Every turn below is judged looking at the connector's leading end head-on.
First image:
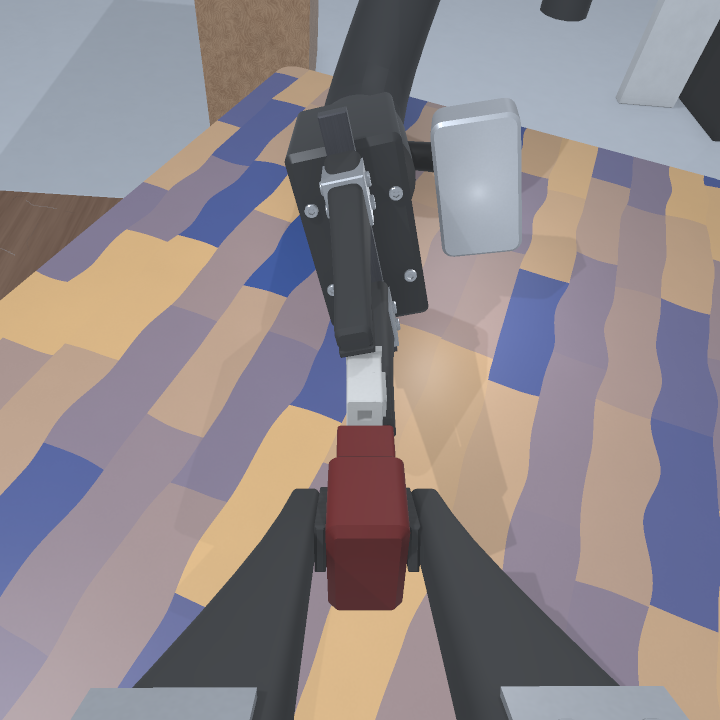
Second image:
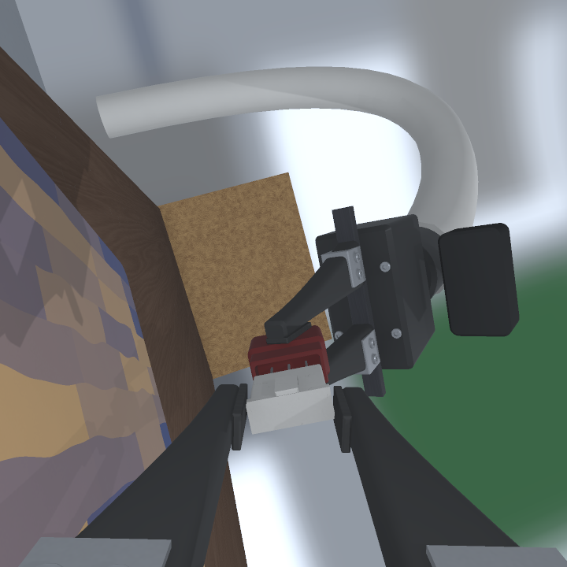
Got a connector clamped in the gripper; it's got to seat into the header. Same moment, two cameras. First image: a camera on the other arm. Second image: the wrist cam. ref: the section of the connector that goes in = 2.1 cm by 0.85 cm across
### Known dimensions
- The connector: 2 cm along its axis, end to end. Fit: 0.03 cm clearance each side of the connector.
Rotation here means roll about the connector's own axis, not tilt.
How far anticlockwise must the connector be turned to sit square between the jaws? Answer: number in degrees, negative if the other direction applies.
+13
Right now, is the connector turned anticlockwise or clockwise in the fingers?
Clockwise
